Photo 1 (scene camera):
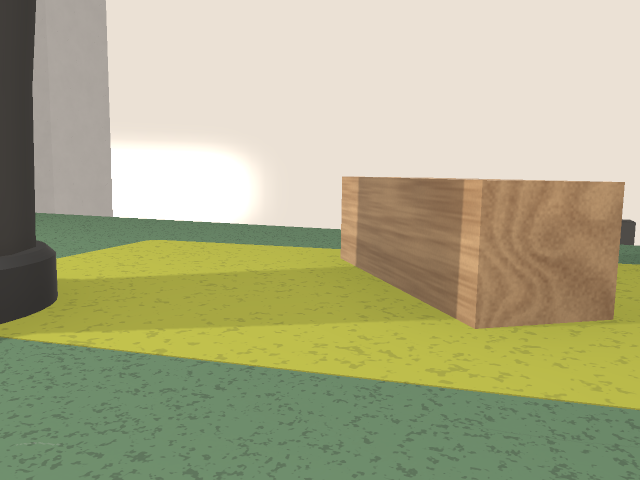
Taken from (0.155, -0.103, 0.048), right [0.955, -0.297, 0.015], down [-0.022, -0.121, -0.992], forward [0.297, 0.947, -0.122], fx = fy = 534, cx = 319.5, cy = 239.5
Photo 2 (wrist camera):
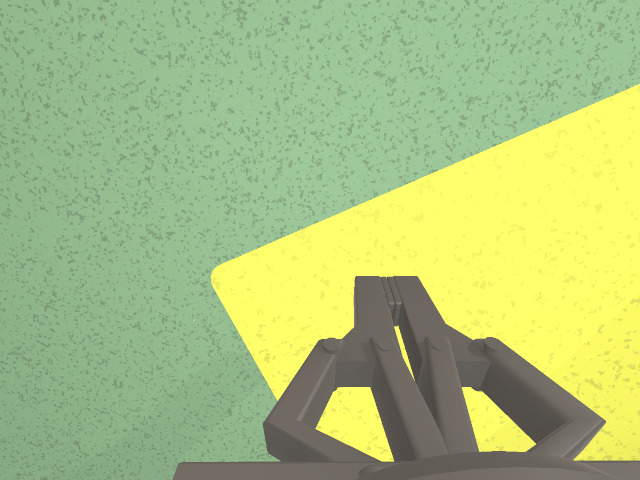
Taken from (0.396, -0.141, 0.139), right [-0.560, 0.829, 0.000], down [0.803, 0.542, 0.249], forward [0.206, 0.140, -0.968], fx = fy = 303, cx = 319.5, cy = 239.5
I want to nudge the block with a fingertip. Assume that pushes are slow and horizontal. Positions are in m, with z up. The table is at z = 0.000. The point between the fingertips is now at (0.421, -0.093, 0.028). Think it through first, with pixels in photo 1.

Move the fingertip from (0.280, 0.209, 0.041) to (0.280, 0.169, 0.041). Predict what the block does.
Center of mass: (444, 230)
Path: (363, 185) to (390, 187)
The line of the push goes through the center of mass.
That leaves almost no lever to turn it.
Answer: It slides along with almost no turn.
